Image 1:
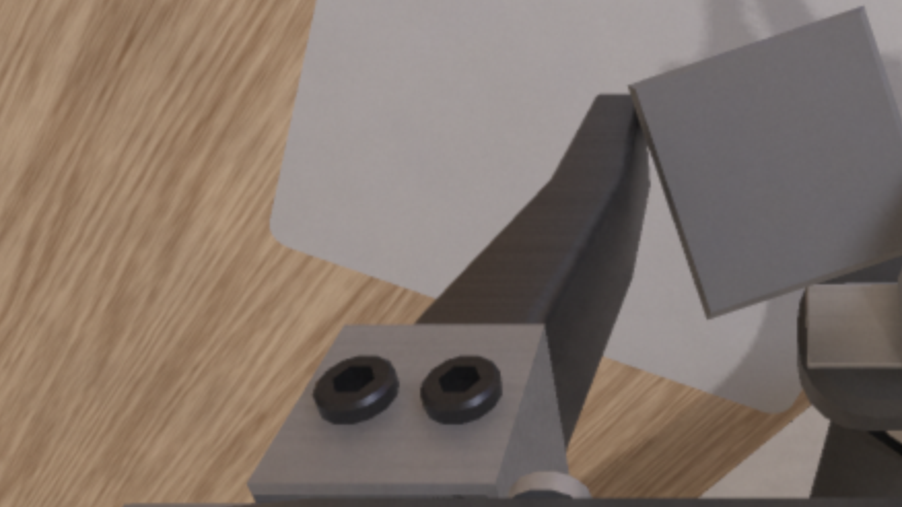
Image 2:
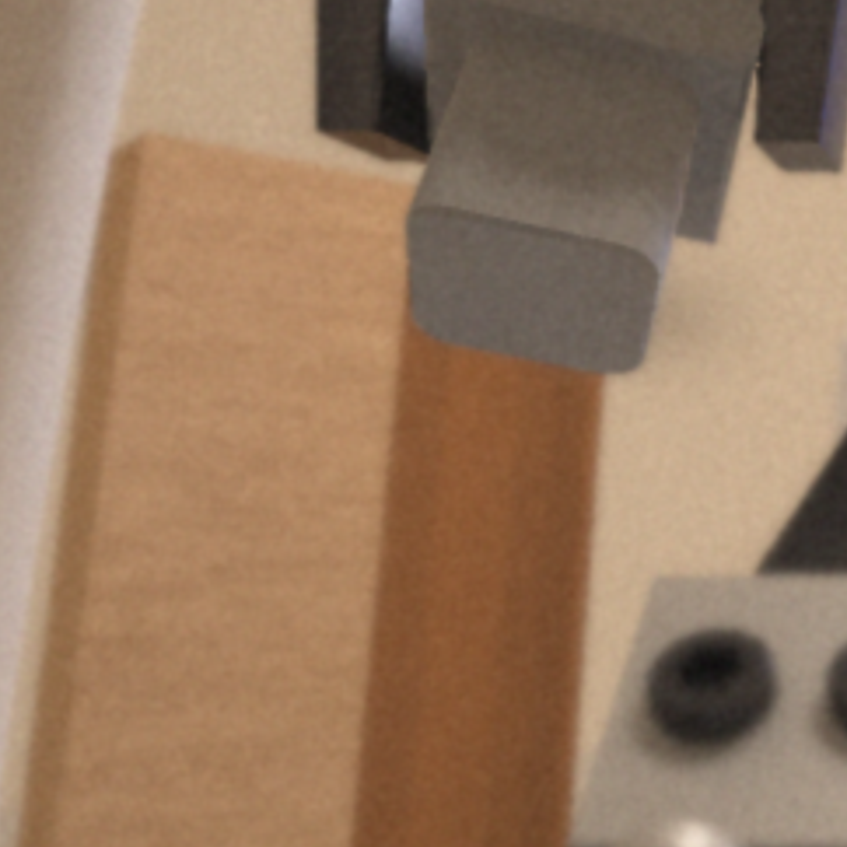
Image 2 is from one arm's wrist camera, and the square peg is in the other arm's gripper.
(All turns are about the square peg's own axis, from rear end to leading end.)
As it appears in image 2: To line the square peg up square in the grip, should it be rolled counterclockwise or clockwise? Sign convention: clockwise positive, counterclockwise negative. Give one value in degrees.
-19

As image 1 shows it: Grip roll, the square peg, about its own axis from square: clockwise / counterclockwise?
counterclockwise

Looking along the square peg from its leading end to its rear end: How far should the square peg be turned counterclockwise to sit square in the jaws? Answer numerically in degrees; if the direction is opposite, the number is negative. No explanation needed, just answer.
19

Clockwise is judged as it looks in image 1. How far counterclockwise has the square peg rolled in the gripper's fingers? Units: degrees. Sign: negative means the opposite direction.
19

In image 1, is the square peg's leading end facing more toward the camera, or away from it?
away
